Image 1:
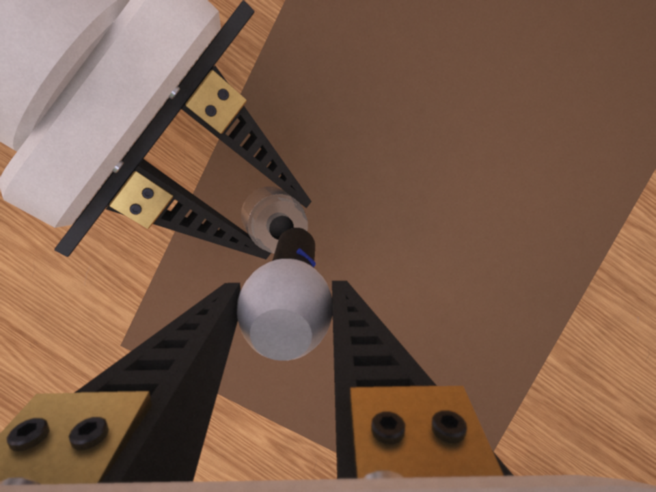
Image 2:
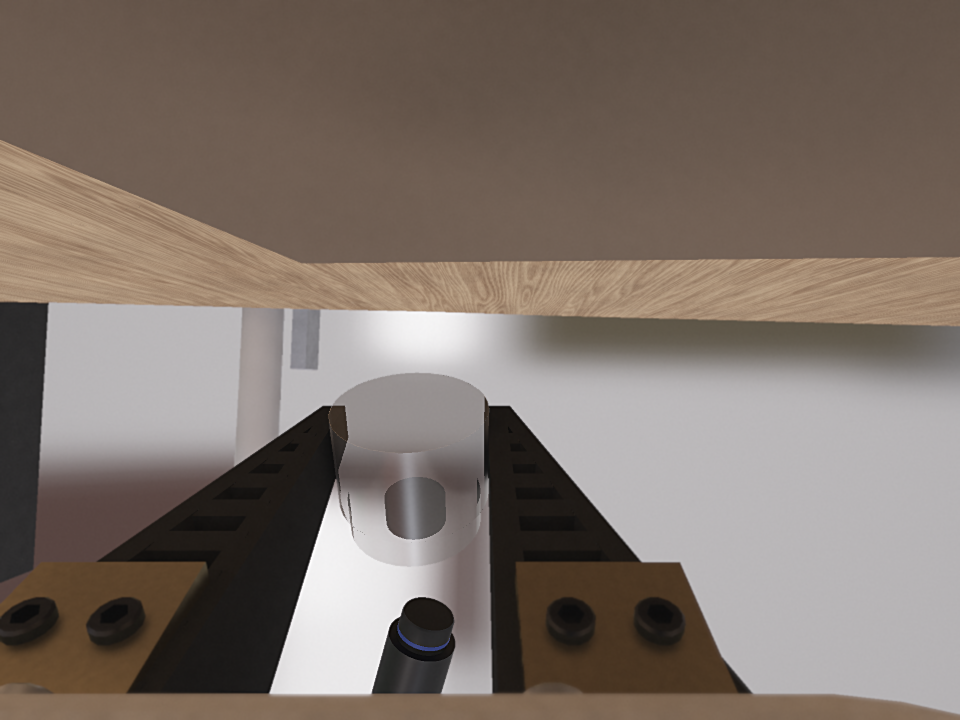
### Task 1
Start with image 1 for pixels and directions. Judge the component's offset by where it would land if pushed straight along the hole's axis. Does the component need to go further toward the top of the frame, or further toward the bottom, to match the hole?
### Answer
Further toward the bottom
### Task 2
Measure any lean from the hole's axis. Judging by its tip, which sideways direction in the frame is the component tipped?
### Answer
Right
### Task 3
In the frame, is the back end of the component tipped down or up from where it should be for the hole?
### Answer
down
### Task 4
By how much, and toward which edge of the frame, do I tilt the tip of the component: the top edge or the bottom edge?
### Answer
2° toward the bottom edge
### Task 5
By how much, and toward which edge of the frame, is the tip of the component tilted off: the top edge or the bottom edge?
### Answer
2° toward the top edge
